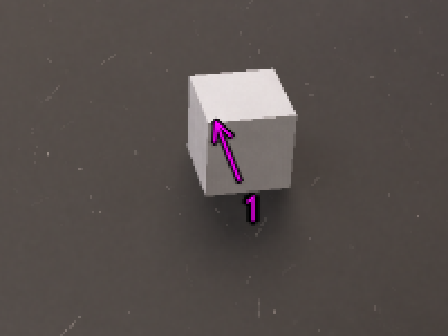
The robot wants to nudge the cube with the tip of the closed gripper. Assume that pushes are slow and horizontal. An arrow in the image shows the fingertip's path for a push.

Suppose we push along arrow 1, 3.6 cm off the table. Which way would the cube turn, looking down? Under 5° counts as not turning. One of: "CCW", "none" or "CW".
CW

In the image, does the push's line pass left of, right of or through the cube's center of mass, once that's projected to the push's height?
Left of it

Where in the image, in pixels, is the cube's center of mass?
[239, 131]

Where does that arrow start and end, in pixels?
From [239, 180] to [215, 122]
